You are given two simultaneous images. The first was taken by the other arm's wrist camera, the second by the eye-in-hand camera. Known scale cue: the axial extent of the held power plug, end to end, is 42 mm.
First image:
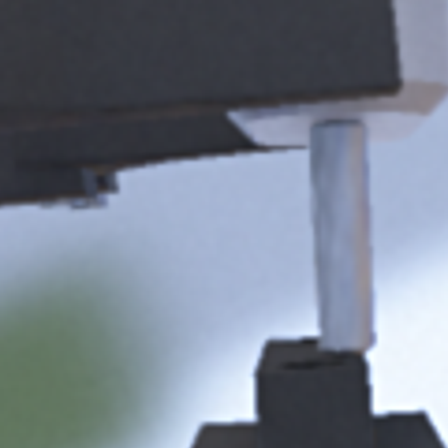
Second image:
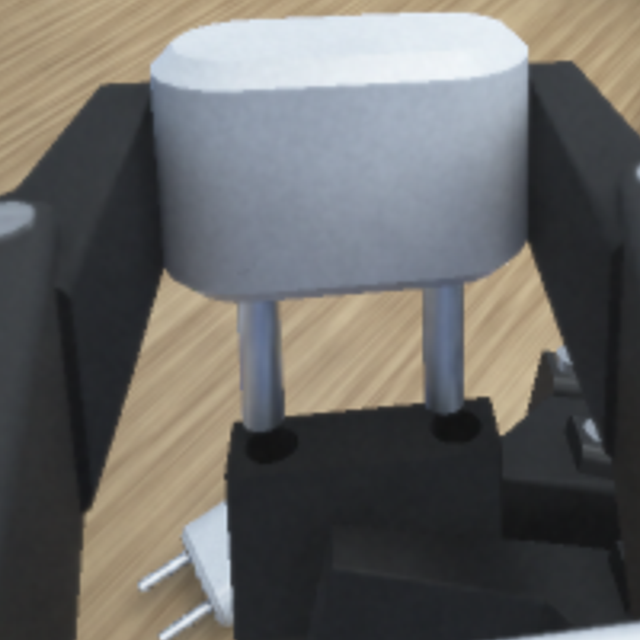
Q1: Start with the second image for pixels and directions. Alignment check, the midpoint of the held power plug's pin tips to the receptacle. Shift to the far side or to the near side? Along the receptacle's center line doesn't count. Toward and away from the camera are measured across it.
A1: Near side
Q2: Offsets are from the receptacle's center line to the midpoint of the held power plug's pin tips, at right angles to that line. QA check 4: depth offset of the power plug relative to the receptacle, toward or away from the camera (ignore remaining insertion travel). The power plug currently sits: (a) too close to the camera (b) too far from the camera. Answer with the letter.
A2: b
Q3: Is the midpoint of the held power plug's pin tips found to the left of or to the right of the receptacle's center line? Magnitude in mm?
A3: Left, 0.9 mm
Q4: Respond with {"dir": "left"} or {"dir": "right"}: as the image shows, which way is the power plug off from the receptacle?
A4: {"dir": "left"}
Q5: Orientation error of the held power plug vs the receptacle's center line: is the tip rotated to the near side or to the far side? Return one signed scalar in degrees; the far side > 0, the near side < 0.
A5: 0
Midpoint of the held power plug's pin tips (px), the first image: (344, 341)
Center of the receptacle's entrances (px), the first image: (311, 351)
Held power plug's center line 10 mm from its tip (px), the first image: (339, 224)
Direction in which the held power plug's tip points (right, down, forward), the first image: [0.04, 1.00, 0.03]
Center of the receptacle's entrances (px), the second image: (365, 435)
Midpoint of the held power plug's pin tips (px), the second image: (355, 413)
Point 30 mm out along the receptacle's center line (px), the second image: (356, 163)
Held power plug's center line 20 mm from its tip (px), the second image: (349, 238)
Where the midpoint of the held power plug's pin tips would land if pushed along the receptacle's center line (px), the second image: (355, 418)
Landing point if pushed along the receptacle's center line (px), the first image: (344, 348)
